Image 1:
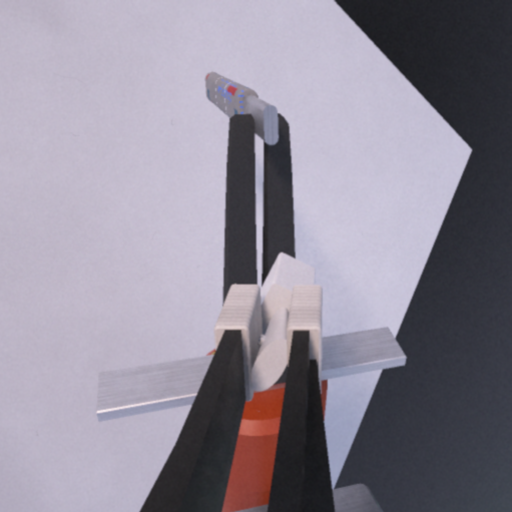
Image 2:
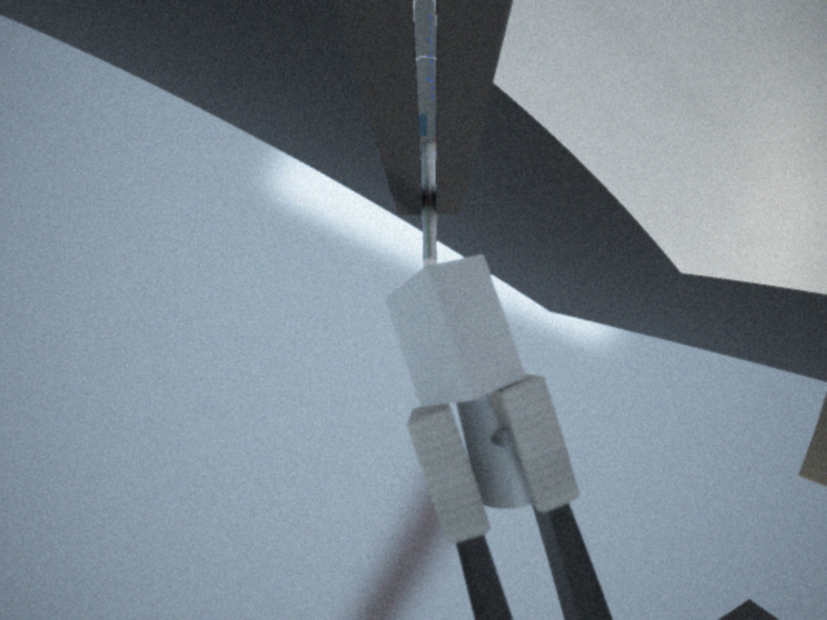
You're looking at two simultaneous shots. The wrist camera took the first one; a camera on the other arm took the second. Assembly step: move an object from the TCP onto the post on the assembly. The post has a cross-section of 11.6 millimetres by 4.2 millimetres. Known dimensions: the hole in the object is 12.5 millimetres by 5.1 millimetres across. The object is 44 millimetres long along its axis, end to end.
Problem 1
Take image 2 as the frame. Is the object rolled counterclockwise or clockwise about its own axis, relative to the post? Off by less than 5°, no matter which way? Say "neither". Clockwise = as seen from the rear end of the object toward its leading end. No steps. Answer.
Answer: Clockwise

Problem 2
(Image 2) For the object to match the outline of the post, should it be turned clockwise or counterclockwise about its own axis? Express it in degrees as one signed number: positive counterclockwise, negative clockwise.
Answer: 27

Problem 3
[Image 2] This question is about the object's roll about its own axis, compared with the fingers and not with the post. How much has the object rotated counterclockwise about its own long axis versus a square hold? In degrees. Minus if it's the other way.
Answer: -27

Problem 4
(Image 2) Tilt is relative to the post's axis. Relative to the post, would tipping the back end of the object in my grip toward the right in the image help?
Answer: No

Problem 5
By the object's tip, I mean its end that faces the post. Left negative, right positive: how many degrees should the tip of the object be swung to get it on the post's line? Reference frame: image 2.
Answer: 18°

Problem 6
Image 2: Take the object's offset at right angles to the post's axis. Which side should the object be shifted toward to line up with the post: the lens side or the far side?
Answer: the far side

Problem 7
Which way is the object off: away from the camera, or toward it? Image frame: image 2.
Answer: toward

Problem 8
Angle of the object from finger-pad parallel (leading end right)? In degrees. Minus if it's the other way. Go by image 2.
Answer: 0
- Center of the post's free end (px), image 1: [271, 125]
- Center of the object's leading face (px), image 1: [284, 285]
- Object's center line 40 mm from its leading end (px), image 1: [271, 357]
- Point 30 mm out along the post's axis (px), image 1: [296, 142]
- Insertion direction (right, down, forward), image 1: [-0.33, -0.38, 0.87]
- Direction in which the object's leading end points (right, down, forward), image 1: [-0.02, -0.40, 0.92]
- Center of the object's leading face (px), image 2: [430, 277]
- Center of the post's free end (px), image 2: [429, 263]
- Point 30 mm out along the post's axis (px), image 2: [430, 366]
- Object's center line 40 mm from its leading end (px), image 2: [499, 481]
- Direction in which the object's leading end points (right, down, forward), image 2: [-0.31, -0.94, 0.12]
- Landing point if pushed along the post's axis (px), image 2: [429, 210]
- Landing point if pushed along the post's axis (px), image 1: [275, 270]
